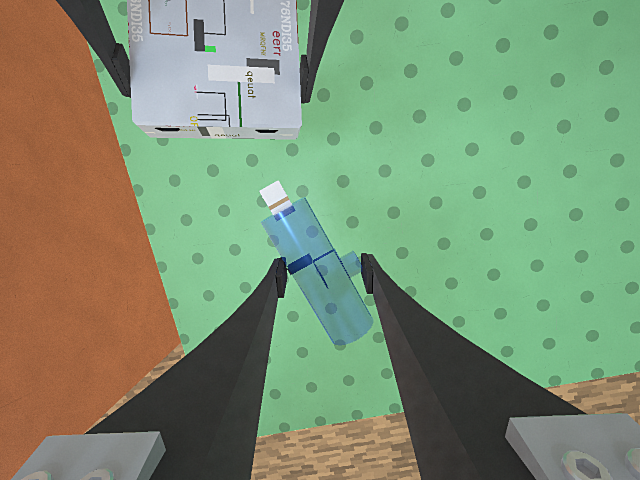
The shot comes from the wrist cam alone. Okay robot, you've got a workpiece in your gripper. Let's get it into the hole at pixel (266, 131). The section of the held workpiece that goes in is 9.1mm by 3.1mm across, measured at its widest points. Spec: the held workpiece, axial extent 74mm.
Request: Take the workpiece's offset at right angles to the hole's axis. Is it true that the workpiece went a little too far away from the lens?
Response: No

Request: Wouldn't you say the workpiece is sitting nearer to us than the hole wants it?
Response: Yes

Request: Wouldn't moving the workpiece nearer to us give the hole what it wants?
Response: No

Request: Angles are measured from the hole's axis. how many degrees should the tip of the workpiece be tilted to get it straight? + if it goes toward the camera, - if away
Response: -7°

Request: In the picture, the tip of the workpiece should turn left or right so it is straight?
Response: right

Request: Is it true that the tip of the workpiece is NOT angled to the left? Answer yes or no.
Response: no
